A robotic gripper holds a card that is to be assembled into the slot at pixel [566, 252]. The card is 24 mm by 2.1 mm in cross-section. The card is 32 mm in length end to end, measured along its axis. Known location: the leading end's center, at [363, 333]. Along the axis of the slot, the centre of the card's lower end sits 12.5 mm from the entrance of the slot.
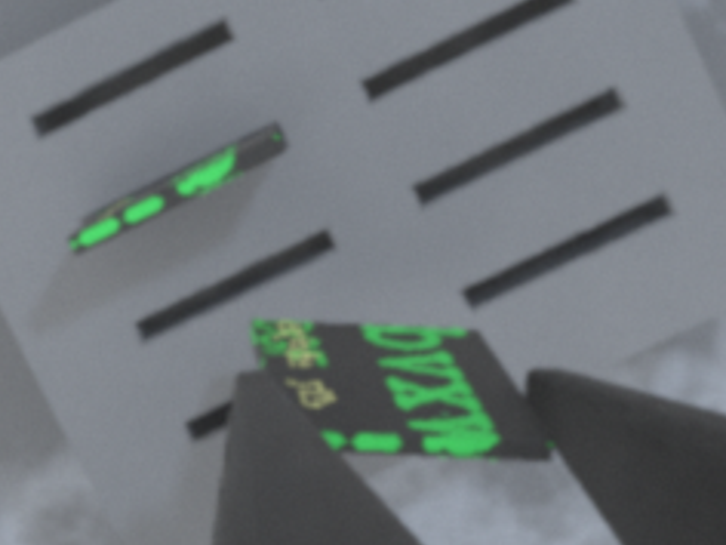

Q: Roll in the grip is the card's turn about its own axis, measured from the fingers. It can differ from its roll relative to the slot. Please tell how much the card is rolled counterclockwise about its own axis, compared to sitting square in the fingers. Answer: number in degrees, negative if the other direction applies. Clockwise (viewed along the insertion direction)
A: -3

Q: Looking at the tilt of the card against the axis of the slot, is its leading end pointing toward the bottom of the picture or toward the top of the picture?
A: up

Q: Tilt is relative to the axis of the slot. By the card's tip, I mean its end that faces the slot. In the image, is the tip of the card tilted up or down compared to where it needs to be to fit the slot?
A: up

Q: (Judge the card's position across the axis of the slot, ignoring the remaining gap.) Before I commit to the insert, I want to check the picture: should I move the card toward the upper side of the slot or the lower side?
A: Move it toward the upper side in the picture.

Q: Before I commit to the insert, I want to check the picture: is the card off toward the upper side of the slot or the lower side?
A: It's off toward the lower side in the picture.

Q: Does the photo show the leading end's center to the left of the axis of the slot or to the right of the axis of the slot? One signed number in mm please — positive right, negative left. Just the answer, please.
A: -23

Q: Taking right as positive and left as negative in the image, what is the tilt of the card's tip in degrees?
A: -5°

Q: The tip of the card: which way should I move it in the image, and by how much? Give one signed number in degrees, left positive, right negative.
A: -5°

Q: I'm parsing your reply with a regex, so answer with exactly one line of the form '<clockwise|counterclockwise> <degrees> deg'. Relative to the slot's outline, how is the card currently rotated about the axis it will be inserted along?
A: clockwise 30 deg

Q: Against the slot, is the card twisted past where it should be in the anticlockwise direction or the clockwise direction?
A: clockwise
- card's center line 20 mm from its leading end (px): [394, 398]
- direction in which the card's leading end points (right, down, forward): [-0.01, -0.31, 0.95]
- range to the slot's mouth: 19.2 cm
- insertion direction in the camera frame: [0.07, -0.15, 0.99]
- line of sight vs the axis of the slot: 12°
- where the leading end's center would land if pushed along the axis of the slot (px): [356, 316]
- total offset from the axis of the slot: 24 mm
